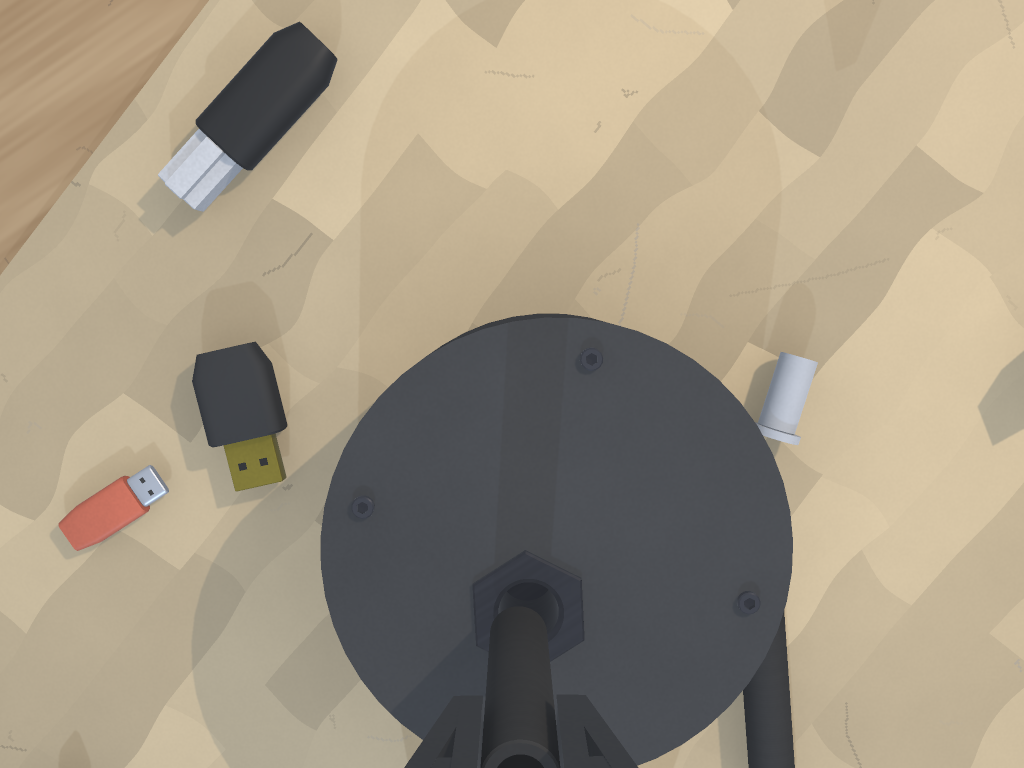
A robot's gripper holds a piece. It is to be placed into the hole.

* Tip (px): (518, 634)
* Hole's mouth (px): (528, 613)
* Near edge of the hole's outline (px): (527, 583)
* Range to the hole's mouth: 19.8 cm
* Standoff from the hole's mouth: 5.4 mm
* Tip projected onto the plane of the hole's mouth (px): (518, 624)
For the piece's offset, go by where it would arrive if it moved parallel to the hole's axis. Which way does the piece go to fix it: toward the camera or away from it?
Toward the camera, 2.3 mm.
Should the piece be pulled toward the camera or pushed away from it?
pulled
